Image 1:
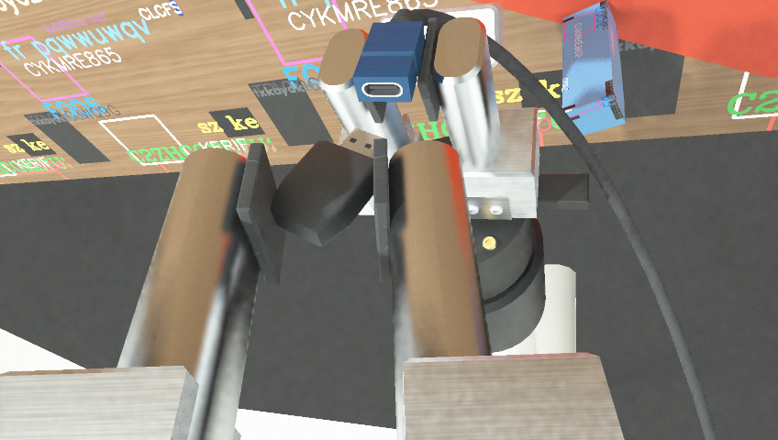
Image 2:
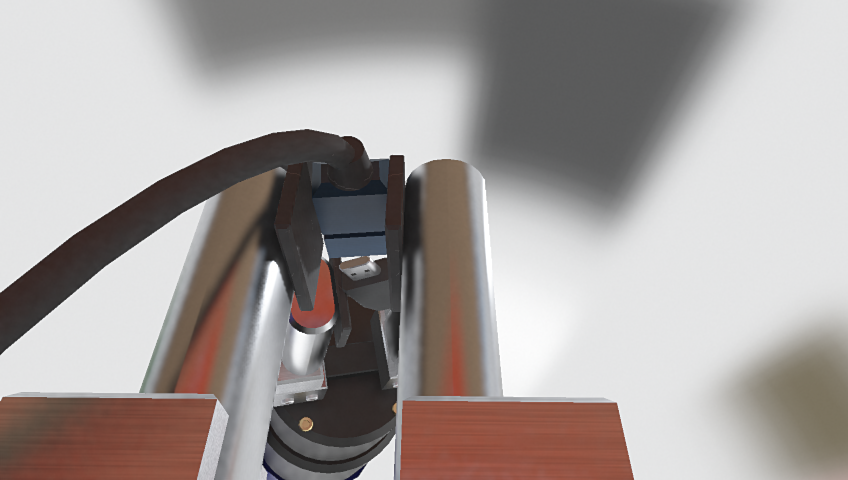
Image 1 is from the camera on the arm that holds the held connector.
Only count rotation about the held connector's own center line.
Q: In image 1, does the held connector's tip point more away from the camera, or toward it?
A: away
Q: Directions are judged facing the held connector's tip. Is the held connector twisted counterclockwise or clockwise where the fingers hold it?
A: clockwise
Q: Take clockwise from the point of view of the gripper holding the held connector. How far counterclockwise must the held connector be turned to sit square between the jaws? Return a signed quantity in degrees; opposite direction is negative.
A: -8.1
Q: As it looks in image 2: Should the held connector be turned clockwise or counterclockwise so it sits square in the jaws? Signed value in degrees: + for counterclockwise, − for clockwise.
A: 8.1
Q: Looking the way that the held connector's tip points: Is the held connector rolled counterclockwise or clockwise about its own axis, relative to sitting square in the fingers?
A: counterclockwise
